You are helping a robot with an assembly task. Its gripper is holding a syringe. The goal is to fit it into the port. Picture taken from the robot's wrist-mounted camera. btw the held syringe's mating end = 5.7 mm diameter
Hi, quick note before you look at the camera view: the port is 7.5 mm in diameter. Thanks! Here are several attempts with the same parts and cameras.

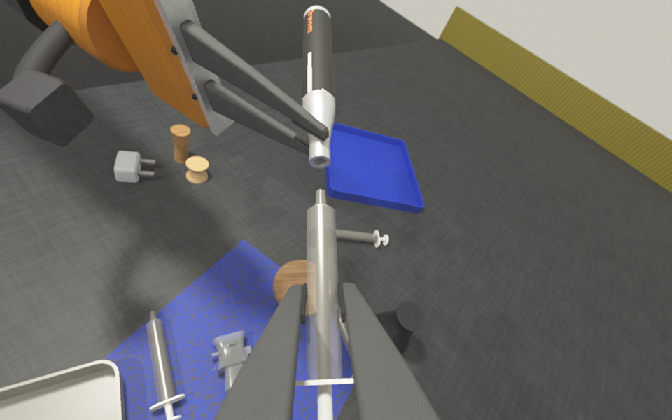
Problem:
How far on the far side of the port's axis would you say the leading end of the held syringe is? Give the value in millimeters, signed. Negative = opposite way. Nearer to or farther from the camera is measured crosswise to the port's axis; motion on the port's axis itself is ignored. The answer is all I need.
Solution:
0
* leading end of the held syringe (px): x=320, y=191
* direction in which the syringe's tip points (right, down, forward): [-0.04, -0.88, 0.48]

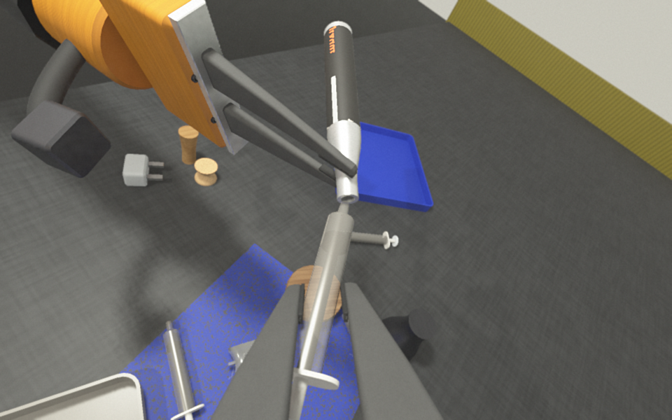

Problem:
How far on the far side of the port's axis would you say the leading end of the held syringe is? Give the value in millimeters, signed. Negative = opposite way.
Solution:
3
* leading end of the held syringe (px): x=345, y=204
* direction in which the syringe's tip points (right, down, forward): [0.20, -0.75, 0.63]

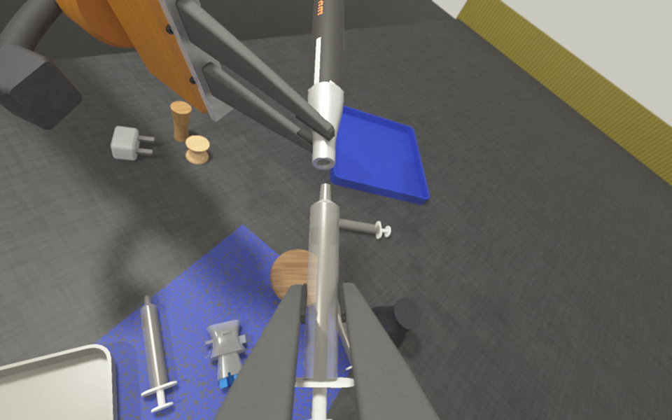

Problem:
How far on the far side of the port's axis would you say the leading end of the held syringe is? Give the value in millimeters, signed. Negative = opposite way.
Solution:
3
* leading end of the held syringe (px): x=325, y=185
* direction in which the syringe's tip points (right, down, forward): [0.01, -0.94, 0.35]

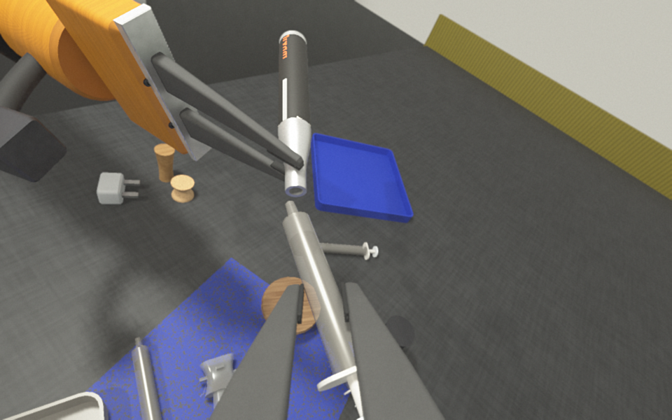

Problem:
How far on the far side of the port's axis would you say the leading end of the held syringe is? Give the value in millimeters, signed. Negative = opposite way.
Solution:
0
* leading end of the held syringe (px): x=289, y=203
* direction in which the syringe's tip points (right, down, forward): [-0.36, -0.75, 0.55]

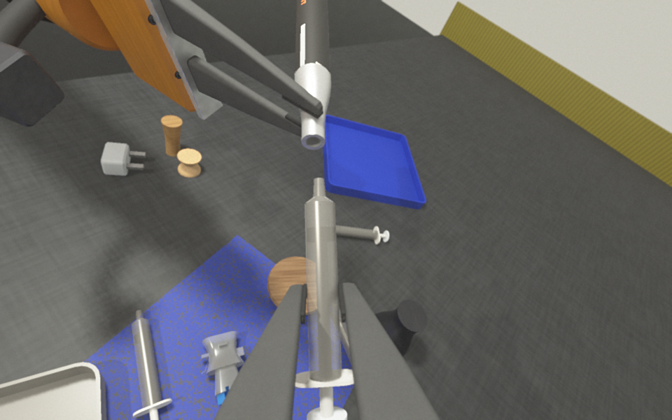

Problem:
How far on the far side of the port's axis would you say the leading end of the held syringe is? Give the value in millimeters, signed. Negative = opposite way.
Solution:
3
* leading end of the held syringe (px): x=318, y=179
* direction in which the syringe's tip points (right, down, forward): [-0.04, -0.99, 0.16]

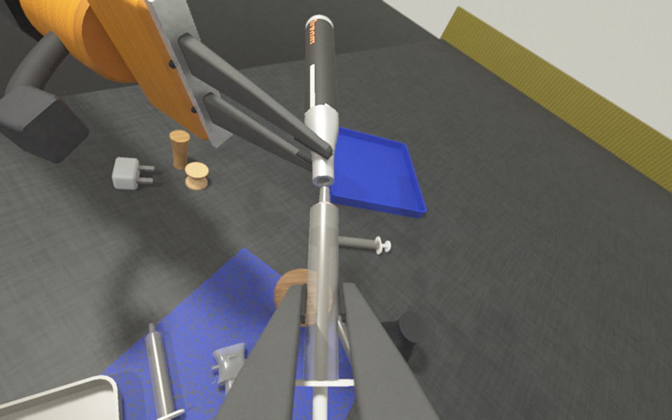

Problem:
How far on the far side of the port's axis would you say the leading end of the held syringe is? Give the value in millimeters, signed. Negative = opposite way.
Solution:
-3
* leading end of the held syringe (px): x=324, y=188
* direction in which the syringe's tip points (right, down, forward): [0.00, -0.91, 0.42]
